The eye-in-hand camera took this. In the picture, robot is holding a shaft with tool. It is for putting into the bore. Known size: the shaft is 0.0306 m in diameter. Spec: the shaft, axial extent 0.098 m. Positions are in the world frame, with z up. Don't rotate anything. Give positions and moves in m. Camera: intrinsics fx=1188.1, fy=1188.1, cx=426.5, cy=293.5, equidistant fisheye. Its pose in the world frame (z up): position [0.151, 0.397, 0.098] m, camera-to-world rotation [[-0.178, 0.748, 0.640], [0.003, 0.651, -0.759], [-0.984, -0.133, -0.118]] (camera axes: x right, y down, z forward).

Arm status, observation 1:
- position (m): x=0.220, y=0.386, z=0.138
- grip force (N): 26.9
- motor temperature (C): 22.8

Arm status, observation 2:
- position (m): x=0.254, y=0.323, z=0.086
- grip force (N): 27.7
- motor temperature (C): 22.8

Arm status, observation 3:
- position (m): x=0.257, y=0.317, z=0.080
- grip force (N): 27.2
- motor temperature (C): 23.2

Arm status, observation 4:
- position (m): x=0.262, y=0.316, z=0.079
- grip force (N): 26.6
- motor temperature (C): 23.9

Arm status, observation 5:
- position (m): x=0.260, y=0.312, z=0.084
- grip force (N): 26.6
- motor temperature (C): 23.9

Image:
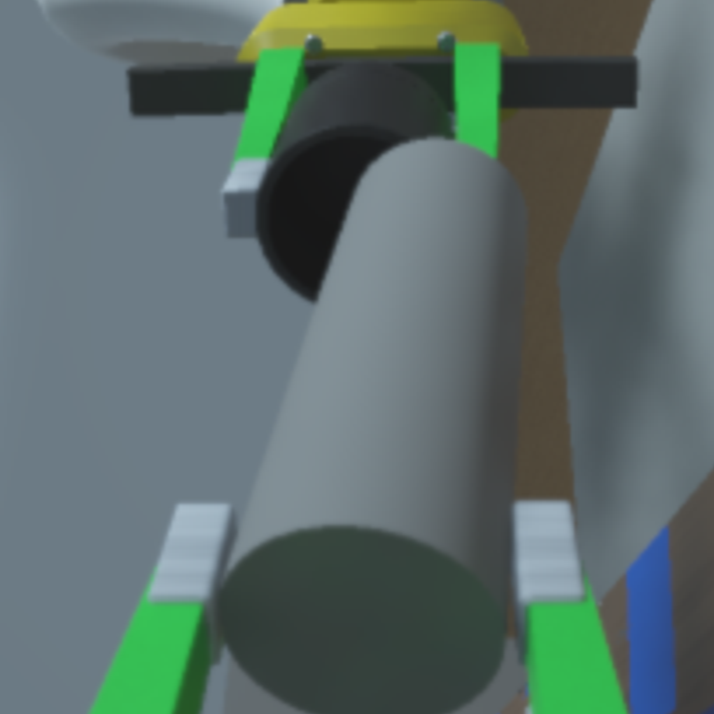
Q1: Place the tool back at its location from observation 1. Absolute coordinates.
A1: x=0.220, y=0.386, z=0.138
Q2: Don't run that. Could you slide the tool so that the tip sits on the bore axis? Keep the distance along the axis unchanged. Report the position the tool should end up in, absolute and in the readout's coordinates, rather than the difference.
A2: x=0.264, y=0.312, z=0.098
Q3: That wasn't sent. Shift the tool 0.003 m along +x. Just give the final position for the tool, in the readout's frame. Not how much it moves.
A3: x=0.263, y=0.312, z=0.084
